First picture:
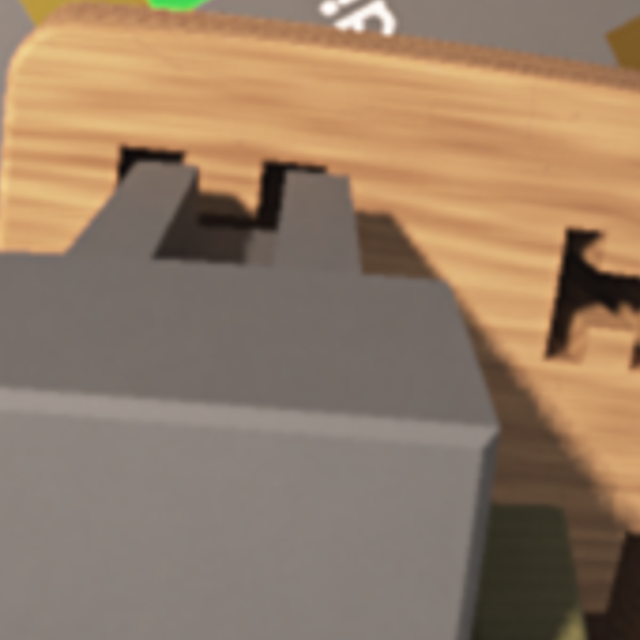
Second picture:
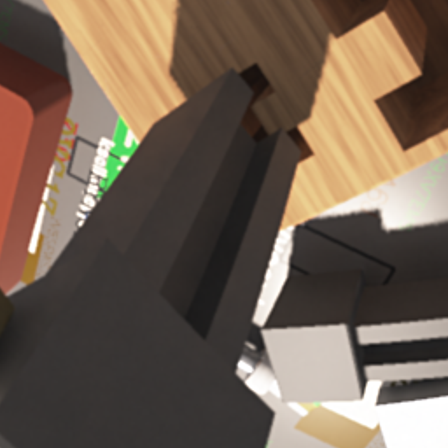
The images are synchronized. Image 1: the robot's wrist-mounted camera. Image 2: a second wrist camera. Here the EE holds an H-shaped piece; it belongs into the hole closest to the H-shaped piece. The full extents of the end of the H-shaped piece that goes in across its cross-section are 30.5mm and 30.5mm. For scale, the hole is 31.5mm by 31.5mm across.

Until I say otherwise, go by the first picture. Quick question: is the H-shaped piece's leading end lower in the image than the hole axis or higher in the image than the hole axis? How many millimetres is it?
Higher, 0.1 mm
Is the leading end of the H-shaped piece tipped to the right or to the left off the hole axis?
Right
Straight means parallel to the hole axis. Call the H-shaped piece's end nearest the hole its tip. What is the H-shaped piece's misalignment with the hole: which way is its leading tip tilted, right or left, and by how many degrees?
Right, 8 degrees
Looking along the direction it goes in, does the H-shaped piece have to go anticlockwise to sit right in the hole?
No
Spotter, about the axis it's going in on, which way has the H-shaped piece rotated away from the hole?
Counterclockwise
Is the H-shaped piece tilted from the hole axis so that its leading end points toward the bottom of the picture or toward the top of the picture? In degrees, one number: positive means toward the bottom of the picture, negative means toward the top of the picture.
0
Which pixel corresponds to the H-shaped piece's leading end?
(237, 271)
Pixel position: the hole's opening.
(213, 257)
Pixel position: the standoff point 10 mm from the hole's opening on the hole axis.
(217, 271)
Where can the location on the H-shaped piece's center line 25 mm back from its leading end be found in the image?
(226, 314)
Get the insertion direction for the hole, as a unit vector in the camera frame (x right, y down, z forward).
[0.03, -0.35, 0.94]
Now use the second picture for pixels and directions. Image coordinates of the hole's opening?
(242, 133)
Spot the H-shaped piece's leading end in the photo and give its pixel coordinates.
(225, 137)
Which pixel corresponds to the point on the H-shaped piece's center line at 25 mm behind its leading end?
(203, 184)
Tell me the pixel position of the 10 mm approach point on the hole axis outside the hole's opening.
(232, 146)
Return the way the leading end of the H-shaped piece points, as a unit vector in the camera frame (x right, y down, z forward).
[0.34, -0.43, 0.84]
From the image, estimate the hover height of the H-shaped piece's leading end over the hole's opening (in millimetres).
9.7 mm
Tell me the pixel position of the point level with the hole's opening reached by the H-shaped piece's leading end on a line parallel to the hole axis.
(236, 125)
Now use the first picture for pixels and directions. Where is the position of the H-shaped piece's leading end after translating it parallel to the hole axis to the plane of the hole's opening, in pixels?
(232, 256)
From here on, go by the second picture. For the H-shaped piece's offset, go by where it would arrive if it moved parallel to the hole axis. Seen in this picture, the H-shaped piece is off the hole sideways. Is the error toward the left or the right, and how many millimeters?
Toward the left, 2.1 mm
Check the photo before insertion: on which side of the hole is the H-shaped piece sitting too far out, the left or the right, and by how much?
The left, 2.1 mm
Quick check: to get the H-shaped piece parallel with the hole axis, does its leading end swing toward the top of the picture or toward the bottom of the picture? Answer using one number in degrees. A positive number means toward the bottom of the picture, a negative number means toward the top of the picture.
+6
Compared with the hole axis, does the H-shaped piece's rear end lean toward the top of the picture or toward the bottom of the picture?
Down
